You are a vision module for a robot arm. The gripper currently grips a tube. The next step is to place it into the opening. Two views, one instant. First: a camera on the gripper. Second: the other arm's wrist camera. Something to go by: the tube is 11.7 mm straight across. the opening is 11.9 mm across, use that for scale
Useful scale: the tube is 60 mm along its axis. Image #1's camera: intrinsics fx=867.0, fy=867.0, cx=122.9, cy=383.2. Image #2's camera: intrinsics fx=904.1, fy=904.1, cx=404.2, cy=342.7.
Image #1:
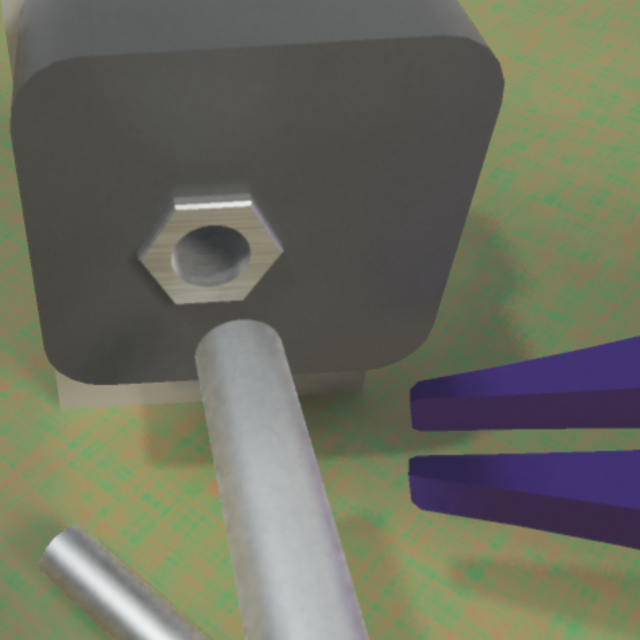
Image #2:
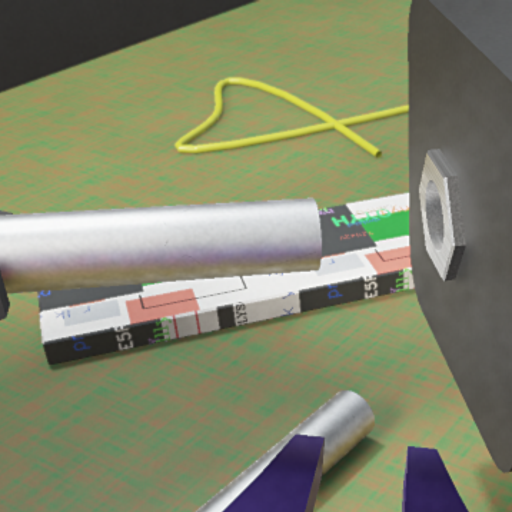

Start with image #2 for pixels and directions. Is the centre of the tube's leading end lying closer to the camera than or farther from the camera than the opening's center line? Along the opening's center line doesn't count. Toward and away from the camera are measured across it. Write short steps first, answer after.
Image #2: tip at [315, 234], opening at [434, 216]
Image #1: tip at [238, 353], opening at [211, 257]
Let g be the gap along the axis, d the offset away from image #2's camera, and s the offset downward in image #2
s ≈ 0.7 mm
In image #2 it looks 19.5 mm out along the axis: 0.97 g + 0.24 d = 19.5
In image #1 it looks 1.5 mm across the axis (right is positive): -0.95 d + 0.32 s = 1.5
Solving: g = 20.4 mm, d = -1.3 mm
Answer: Closer
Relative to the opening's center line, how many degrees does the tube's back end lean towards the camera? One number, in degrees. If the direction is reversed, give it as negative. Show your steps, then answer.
If it were straight, the tube would be seen about 84° from end-on
It's seen about 81° from end-on
Its back end leans 84 - 81 = 3° closer to the camera, so its tip points farther from the camera
Answer: 3
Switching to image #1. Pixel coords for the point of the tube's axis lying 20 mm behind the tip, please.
[265, 465]
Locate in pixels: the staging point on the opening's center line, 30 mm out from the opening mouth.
[236, 408]
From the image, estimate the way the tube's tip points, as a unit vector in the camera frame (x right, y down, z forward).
[-0.06, -0.69, 0.72]
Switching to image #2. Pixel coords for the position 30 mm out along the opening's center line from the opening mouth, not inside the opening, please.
[254, 237]
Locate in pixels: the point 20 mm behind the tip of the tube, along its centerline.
[188, 242]
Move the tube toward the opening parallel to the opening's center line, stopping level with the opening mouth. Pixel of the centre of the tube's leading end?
[436, 220]
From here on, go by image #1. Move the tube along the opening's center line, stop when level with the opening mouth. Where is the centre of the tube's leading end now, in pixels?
[221, 256]
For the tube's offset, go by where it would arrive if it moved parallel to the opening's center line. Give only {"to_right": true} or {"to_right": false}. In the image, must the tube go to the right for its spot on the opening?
{"to_right": false}
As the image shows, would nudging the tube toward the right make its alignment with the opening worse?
Yes
